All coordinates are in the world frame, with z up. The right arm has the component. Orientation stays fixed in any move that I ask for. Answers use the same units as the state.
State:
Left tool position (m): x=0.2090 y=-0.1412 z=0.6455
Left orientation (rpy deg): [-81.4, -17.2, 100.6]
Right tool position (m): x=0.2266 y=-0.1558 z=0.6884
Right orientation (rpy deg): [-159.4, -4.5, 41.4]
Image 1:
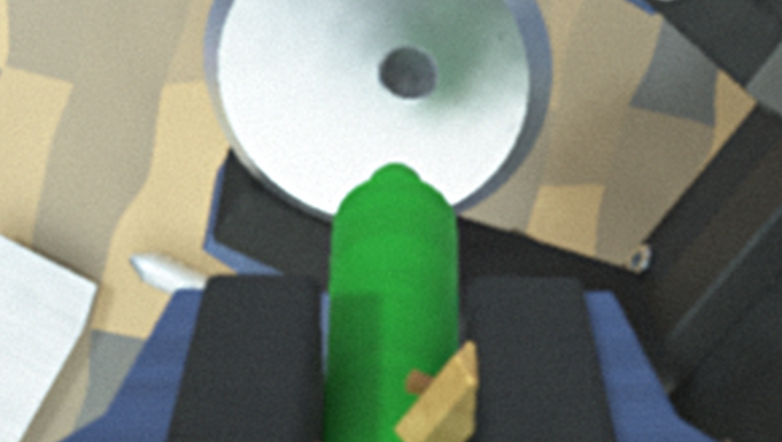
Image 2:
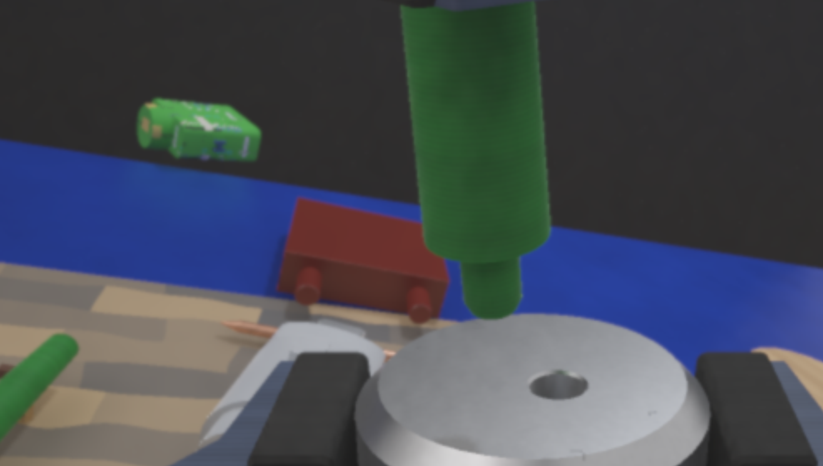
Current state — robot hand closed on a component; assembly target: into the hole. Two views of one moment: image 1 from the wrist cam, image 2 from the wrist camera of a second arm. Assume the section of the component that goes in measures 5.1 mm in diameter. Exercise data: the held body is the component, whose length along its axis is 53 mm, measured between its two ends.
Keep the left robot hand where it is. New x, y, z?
x=0.2090 y=-0.1412 z=0.6455
